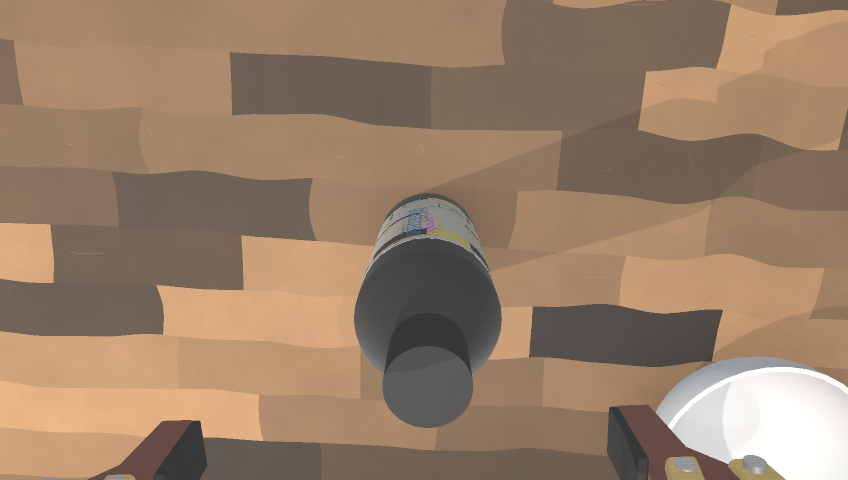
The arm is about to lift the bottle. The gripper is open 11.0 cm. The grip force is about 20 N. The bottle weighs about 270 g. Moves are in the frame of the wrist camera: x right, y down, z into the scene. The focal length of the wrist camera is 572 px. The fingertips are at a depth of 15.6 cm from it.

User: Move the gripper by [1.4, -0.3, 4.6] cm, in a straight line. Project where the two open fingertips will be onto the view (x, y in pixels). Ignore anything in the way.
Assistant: [294, 387] and [605, 377]

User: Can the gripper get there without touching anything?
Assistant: Yes.

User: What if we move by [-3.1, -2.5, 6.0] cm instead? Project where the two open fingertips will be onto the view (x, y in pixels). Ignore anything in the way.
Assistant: [184, 320] and [474, 310]

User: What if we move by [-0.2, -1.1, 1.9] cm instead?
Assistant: [220, 383] and [579, 371]

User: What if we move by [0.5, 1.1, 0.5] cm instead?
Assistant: [229, 474] and [621, 461]

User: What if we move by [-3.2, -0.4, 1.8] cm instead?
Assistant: [123, 407] and [483, 395]

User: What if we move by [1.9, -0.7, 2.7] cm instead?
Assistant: [297, 391] and [641, 380]
